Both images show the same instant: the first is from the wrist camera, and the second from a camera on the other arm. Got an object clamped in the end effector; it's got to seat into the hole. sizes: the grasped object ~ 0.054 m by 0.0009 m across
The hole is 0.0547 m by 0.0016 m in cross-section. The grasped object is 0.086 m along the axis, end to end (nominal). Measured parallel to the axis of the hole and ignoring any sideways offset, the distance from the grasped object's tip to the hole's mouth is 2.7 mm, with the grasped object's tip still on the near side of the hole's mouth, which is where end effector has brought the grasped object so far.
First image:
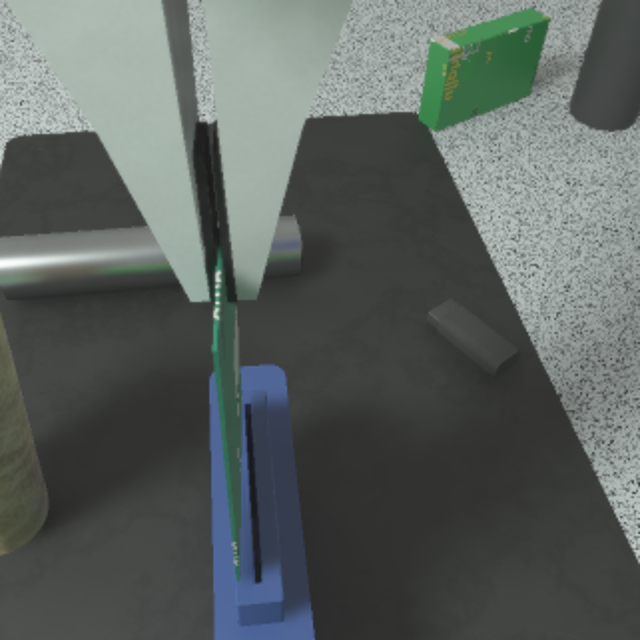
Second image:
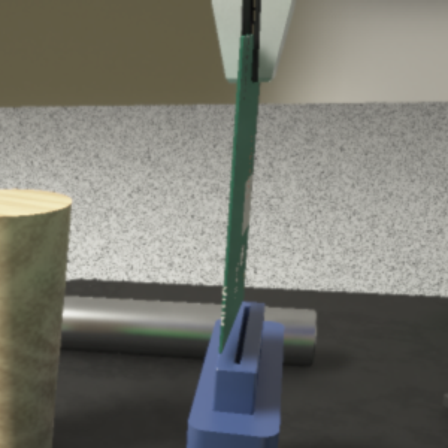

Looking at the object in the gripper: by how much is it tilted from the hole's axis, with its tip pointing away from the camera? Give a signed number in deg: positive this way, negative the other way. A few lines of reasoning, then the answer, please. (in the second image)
If it were straight, the object would be seen about 71° from end-on
It's seen about 71° from end-on
Its top leans 71 - 71 = 0°
Answer: 0
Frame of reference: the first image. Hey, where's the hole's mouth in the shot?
[252, 484]
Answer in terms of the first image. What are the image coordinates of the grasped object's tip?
[239, 482]
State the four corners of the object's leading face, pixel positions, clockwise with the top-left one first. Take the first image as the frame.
[239, 405], [242, 405], [240, 575], [236, 575]
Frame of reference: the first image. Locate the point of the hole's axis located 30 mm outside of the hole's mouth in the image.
[249, 420]
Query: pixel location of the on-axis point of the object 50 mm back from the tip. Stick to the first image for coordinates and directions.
[230, 363]
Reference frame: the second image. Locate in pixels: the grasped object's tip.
[232, 324]
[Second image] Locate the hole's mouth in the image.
[242, 332]
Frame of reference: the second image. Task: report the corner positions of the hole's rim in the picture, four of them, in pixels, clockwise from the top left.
[245, 306], [249, 307], [240, 362], [234, 362]
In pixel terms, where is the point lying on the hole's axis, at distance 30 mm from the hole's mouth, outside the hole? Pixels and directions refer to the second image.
[250, 239]
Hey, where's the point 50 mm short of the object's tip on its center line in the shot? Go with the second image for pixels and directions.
[243, 164]
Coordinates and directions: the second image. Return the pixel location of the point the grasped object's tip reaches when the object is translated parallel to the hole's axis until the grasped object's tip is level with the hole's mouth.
[231, 332]
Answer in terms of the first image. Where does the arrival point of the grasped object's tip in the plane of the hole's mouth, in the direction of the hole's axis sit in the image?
[240, 488]
